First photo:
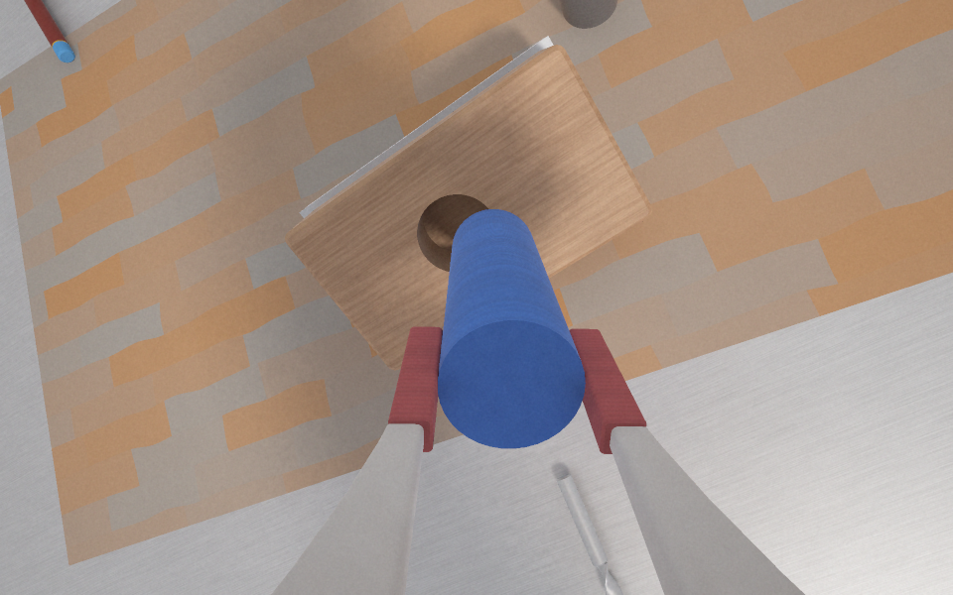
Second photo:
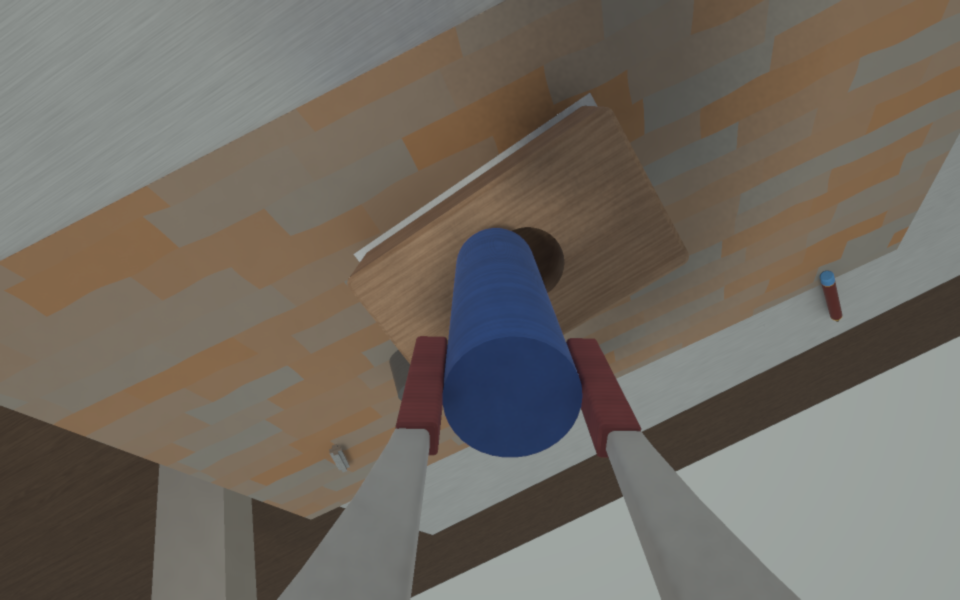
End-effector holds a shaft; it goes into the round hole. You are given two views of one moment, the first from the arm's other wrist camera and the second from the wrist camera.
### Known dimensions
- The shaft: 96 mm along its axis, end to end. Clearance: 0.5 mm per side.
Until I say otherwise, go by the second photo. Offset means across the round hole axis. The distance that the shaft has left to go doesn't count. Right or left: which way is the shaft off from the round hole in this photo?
It's off to the left.
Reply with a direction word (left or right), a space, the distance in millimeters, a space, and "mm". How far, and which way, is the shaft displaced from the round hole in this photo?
left 12.1 mm
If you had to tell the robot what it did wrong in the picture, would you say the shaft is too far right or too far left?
I'd say it's too far left.
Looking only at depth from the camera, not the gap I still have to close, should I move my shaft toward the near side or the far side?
Toward the far side.
